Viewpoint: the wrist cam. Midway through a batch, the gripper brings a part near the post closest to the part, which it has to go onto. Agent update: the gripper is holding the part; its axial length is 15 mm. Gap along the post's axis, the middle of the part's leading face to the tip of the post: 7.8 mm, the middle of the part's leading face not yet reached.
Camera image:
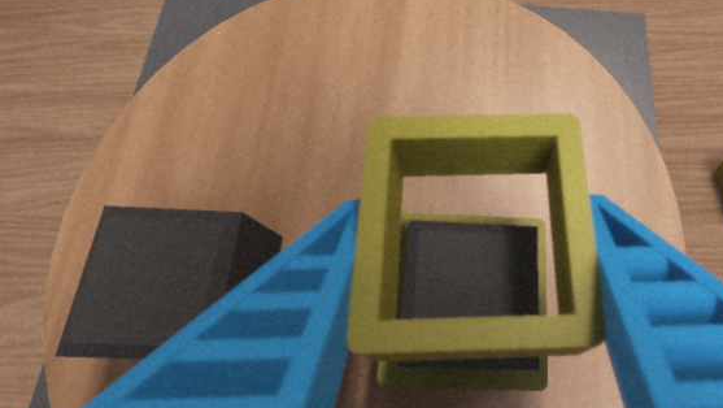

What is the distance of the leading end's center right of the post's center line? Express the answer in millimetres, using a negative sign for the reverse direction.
0.1
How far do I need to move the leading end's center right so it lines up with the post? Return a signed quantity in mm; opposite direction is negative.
-0.1
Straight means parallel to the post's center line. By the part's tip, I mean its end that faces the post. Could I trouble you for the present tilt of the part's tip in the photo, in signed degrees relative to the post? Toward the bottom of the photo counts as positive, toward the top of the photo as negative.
+6°
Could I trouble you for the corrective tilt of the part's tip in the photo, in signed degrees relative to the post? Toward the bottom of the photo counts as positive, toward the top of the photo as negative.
-6°
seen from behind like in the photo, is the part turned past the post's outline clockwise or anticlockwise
anticlockwise
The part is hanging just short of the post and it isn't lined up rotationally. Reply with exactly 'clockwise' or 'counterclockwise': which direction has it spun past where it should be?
counterclockwise
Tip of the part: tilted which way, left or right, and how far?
4° to the right
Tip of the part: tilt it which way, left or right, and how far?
4° to the left
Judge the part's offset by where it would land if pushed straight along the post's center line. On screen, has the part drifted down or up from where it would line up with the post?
Up
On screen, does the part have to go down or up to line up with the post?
Down
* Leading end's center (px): x=476, y=247
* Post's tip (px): x=472, y=291
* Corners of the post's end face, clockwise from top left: x=419, y=230, x=528, y=235, x=528, y=356, x=409, y=353
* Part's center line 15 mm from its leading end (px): x=475, y=219
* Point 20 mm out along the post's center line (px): x=481, y=281
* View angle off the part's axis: 14°
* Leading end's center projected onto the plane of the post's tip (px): x=473, y=254
